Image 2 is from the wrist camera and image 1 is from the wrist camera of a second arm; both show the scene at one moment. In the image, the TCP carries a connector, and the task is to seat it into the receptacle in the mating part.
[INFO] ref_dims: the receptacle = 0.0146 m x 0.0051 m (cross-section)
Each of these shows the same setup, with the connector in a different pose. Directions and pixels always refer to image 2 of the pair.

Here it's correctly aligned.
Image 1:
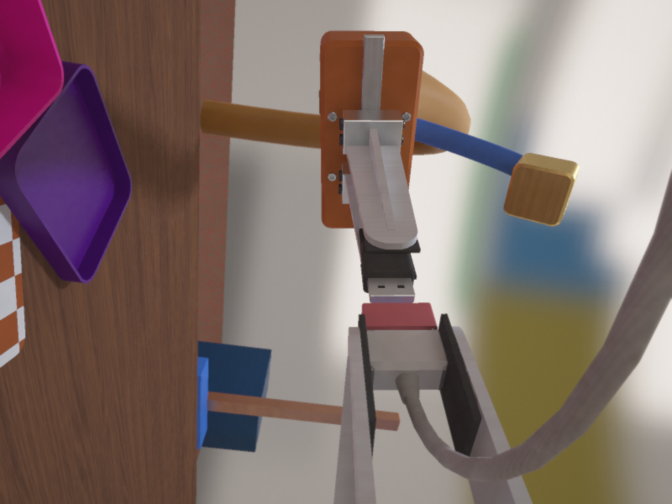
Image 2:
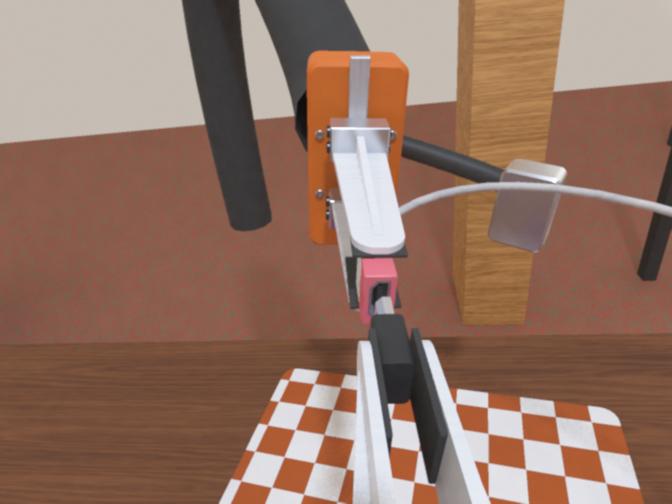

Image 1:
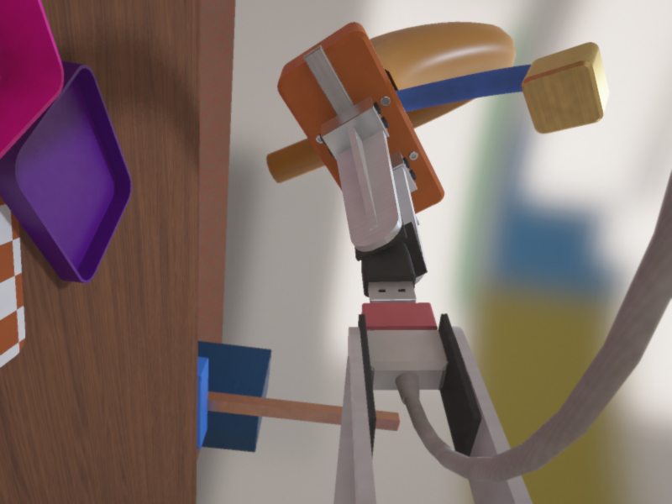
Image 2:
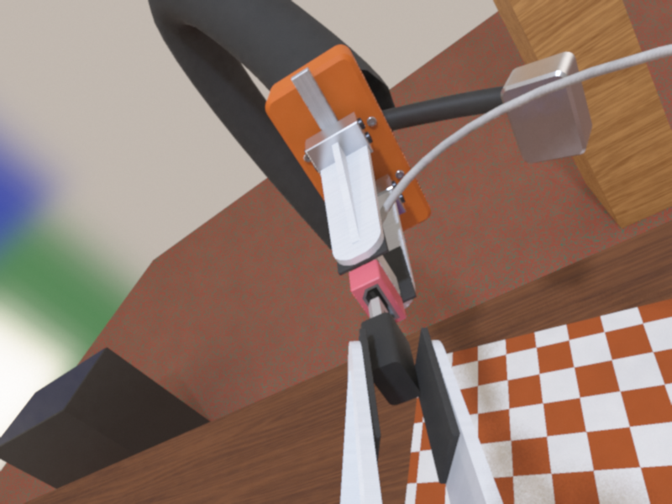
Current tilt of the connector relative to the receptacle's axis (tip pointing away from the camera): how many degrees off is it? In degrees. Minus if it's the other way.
0

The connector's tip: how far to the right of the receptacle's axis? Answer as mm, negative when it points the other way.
+0.1

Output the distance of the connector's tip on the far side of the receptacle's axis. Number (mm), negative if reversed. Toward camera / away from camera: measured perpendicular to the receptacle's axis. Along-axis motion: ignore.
0.0
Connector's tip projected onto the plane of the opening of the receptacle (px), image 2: (379, 305)
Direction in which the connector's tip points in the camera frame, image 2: [-0.04, -0.54, 0.84]

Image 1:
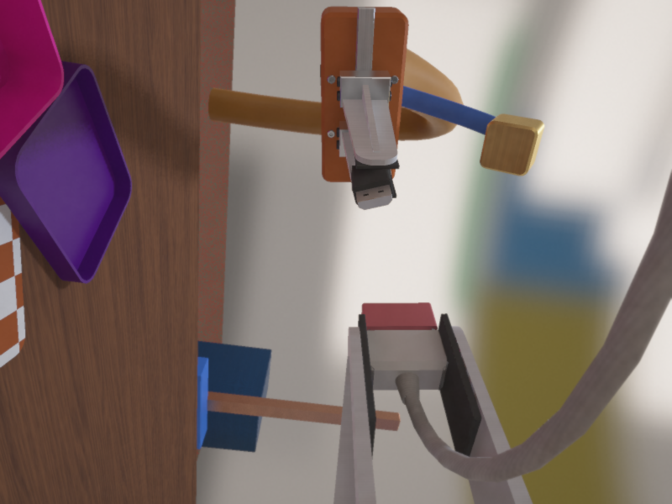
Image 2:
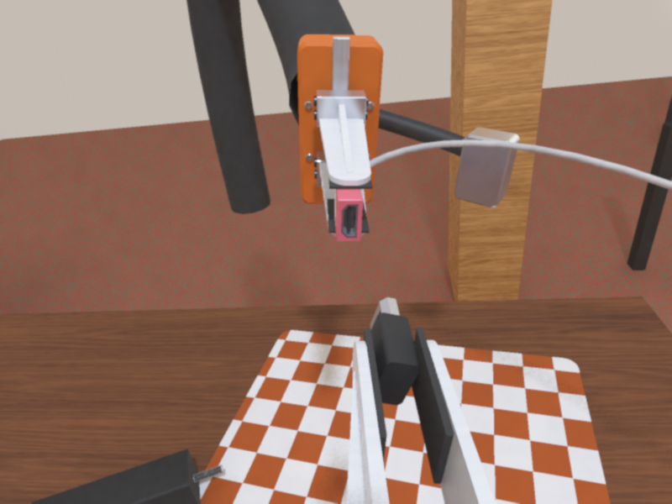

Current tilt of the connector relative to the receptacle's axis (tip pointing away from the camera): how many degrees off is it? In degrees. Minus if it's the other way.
0

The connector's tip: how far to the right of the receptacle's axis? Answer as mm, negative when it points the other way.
+6.0

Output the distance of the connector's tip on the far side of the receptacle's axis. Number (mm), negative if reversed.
+2.0
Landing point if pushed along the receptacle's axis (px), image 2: (364, 223)
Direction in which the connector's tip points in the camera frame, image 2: [-0.04, -0.54, 0.84]

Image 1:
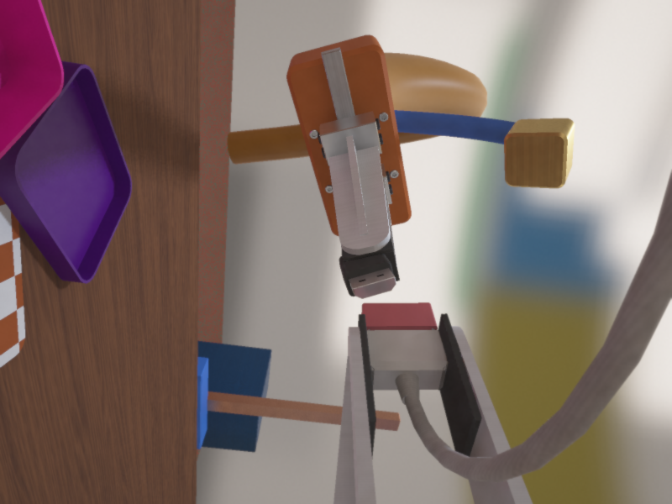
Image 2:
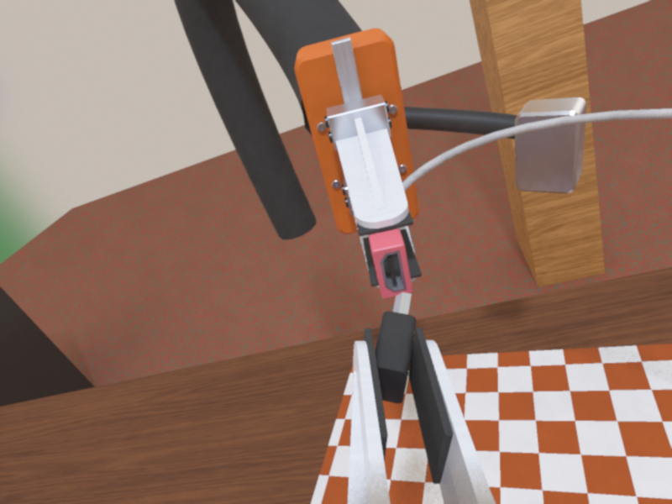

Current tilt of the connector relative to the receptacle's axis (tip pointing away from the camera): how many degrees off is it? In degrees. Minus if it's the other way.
-5

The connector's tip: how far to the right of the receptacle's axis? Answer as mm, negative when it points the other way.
0.0

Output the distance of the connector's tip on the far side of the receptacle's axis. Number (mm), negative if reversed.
+4.7
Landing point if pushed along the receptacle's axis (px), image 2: (395, 283)
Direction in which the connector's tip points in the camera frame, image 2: [0.24, -0.65, 0.72]

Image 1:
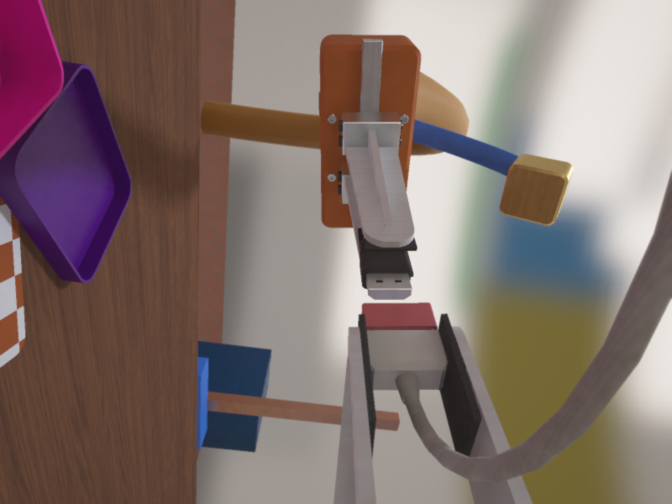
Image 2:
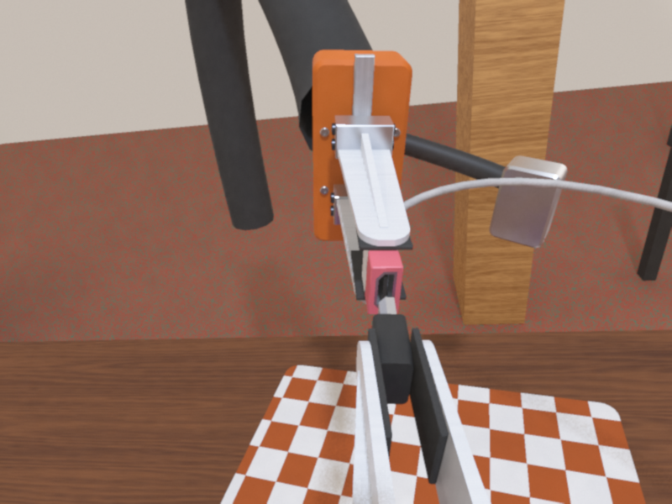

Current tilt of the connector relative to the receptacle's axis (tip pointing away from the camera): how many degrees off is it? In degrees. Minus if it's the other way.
+1

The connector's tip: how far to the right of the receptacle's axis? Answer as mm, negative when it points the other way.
-1.5

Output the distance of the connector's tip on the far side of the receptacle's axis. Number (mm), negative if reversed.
-0.4
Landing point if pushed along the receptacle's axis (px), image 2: (380, 291)
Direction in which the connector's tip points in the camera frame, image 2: [0.01, -0.54, 0.84]

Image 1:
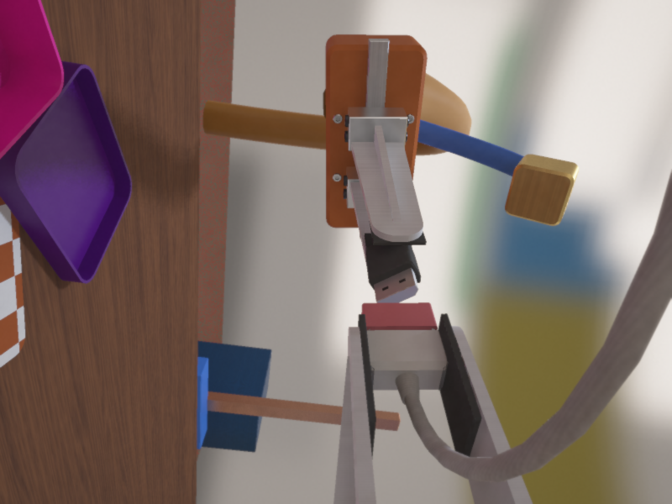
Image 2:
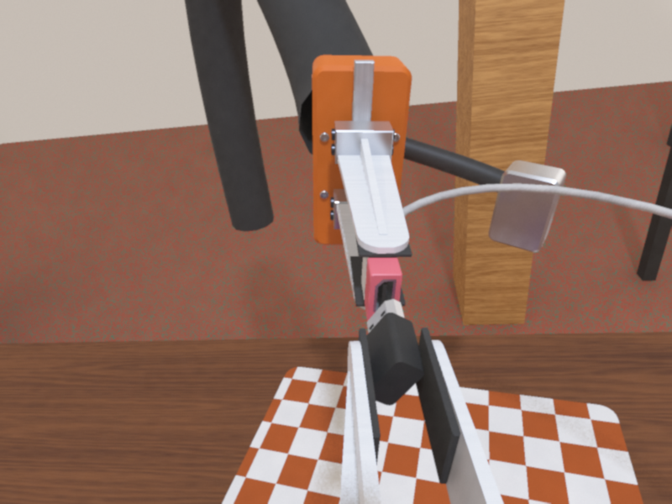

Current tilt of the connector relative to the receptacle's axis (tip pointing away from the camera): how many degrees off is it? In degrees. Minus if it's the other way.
0

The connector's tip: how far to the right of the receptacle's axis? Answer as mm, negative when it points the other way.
-1.9

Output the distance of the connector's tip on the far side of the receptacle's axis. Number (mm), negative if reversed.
-3.3
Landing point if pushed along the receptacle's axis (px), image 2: (377, 292)
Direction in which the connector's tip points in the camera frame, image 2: [-0.04, -0.54, 0.84]
